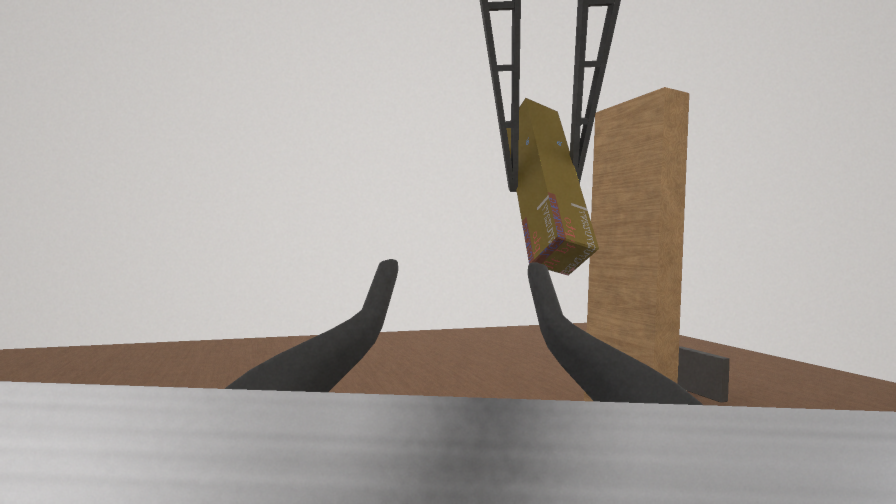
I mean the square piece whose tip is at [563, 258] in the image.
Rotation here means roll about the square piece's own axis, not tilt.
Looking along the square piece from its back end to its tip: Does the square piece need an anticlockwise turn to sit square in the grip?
no

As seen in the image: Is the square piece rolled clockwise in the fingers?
yes

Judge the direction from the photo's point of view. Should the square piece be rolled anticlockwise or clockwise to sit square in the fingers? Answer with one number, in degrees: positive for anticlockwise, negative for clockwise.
26
